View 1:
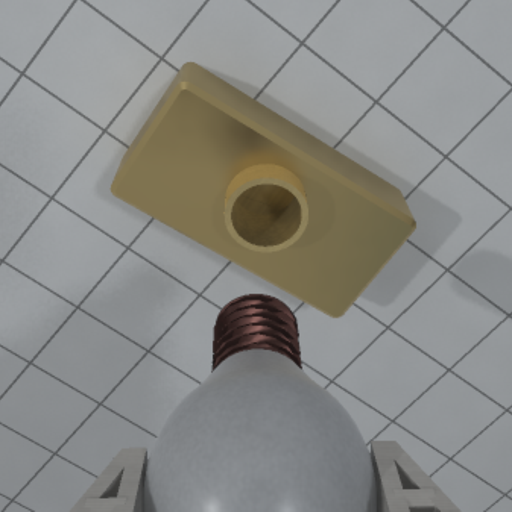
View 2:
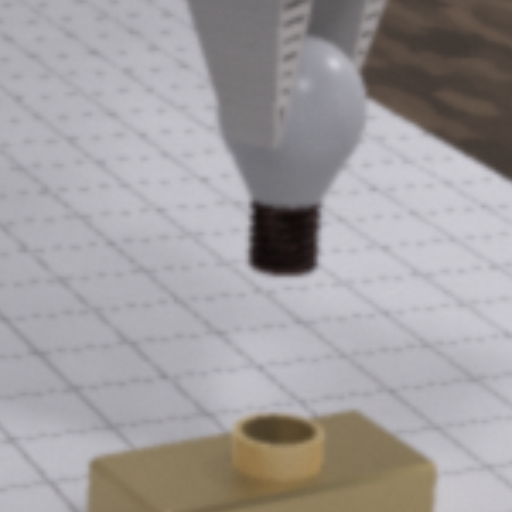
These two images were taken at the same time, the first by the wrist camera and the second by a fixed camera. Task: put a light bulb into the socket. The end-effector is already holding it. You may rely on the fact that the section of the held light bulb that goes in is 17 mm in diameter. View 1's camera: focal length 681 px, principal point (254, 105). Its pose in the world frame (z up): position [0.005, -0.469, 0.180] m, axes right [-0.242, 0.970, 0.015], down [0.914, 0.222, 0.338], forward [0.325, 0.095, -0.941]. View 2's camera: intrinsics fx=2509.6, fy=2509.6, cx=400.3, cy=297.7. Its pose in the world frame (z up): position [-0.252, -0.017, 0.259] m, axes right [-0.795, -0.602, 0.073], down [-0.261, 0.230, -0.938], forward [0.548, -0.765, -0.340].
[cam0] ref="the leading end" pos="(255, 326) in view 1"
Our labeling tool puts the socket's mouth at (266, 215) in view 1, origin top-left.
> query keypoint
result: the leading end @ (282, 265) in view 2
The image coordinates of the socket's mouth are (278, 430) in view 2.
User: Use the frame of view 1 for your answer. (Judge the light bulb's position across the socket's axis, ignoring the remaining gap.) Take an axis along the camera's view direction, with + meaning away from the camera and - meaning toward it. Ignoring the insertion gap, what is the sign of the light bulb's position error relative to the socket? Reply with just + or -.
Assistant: +

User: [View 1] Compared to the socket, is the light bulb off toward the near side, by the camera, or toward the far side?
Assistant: Toward the far side, 3.0 mm.

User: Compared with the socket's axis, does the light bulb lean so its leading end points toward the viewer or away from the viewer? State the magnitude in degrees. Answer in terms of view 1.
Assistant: 0 degrees

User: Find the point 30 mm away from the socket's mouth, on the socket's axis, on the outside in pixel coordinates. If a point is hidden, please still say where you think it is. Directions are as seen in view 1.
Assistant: (270, 285)

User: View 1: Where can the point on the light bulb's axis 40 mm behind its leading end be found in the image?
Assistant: (260, 503)

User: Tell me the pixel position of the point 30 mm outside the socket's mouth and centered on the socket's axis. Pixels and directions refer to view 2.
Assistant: (285, 310)

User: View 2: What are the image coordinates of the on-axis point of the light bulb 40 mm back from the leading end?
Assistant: (292, 98)

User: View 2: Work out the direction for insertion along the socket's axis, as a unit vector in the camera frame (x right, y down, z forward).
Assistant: [-0.07, 0.94, 0.34]

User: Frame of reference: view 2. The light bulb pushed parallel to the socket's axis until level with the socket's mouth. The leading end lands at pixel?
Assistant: (272, 422)

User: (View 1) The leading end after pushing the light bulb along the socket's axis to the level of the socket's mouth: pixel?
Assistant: (253, 226)
